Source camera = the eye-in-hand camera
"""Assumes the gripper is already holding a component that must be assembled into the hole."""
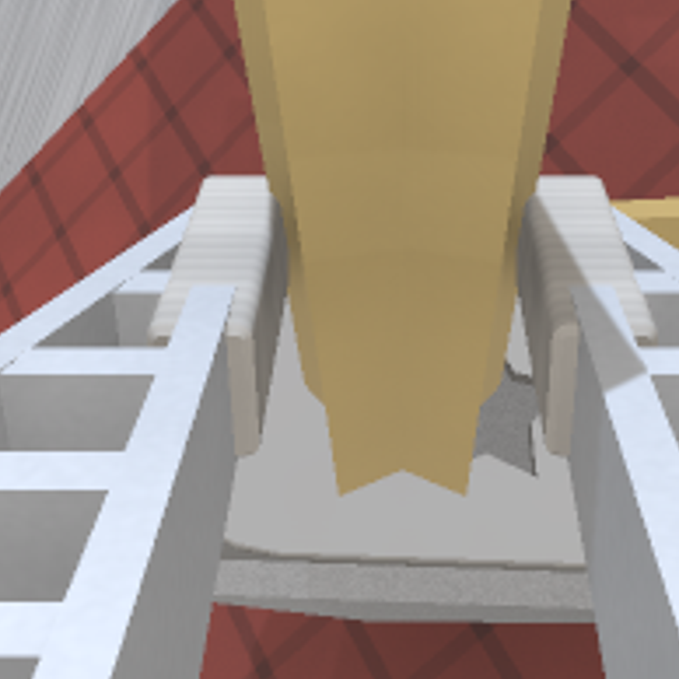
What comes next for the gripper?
Swing the component's rear end 9 deg toward the bottom of the picture, pivoting on its leading end. Turn it 2 deg clockwise, as seen from its rear end. Move the component 10.3 mm to the right and 8.0 mm toward the top of the picture. Then push it straight in.
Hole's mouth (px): (487, 407)
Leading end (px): (402, 414)
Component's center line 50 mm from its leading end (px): (402, 109)
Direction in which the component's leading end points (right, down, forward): [0.00, 0.50, 0.87]
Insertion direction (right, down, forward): [0.01, 0.35, 0.93]
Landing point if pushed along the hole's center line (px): (404, 472)
